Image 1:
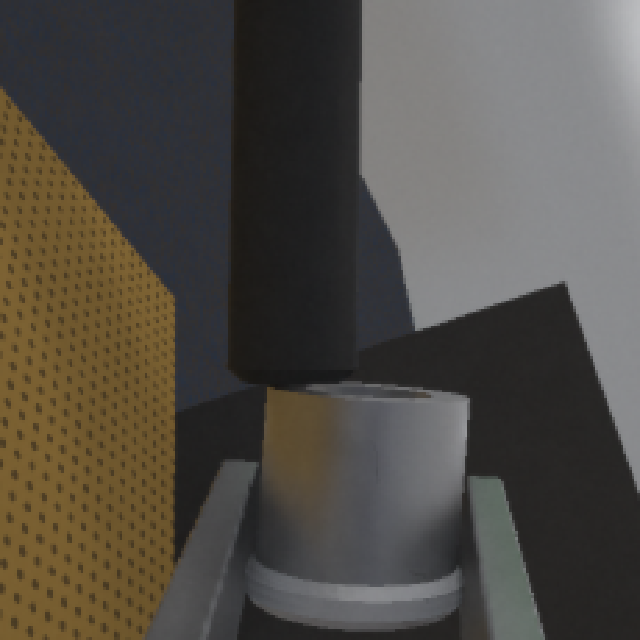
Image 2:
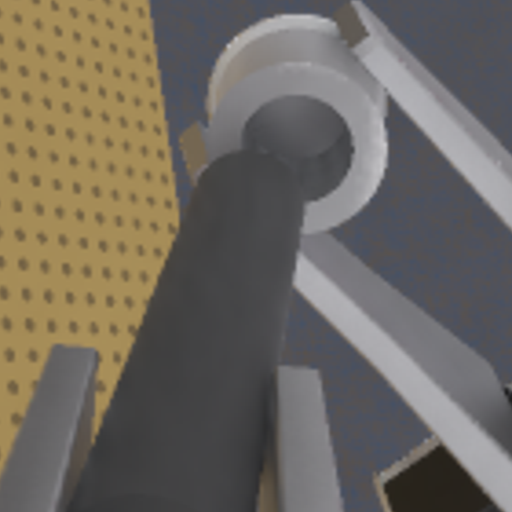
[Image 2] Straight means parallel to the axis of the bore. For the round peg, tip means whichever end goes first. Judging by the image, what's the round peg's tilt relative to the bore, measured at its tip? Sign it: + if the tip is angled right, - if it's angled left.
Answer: 4°

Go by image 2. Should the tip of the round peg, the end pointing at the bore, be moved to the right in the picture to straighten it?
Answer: No

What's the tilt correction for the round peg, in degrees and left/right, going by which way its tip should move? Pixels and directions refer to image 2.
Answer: 4° left

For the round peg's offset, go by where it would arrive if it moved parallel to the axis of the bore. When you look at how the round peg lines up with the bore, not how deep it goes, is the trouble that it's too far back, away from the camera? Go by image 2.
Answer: Yes

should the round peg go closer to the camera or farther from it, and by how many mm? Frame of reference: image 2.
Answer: closer to the camera, 9 mm

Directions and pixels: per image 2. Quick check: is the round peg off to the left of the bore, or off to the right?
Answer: It's off to the left.

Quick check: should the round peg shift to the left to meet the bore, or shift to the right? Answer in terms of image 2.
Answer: It should shift to the right.

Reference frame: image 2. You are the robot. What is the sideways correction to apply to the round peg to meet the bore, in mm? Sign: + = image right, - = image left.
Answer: +7 mm
